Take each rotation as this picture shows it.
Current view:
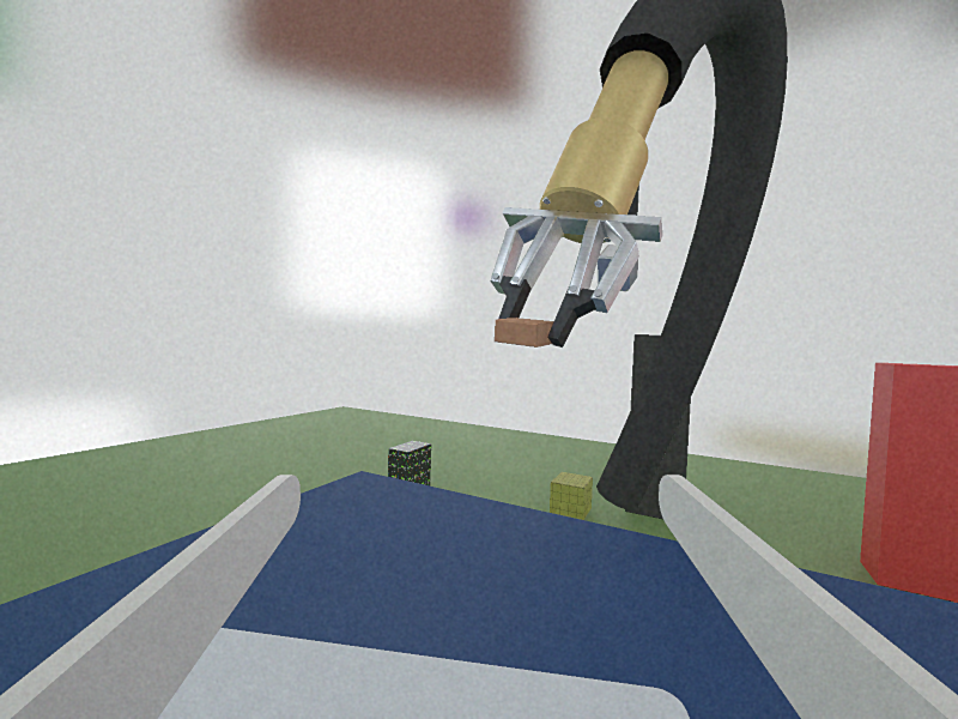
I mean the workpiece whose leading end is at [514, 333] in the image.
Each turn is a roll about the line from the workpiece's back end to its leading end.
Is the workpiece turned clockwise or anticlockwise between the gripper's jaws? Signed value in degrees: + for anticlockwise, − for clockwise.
6
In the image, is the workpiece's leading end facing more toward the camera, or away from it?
toward
